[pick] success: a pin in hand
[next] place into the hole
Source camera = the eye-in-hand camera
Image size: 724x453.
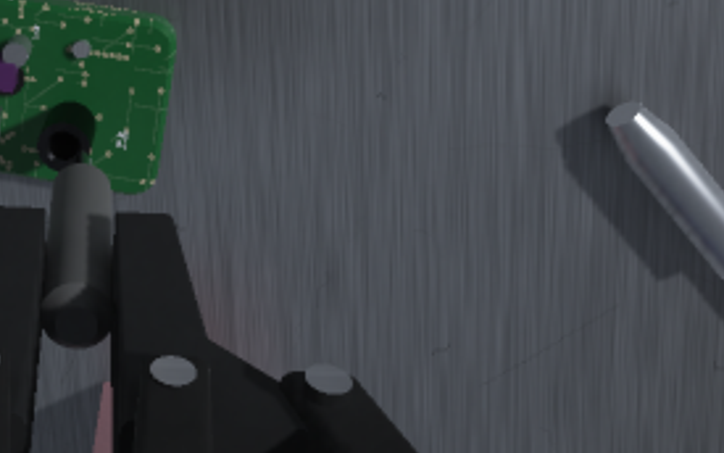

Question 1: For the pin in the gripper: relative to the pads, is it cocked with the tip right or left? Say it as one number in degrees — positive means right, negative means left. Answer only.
0
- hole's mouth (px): [63, 148]
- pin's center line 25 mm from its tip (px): [80, 223]
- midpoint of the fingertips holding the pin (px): [78, 264]
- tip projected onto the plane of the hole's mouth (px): [83, 150]
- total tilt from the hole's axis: 6°
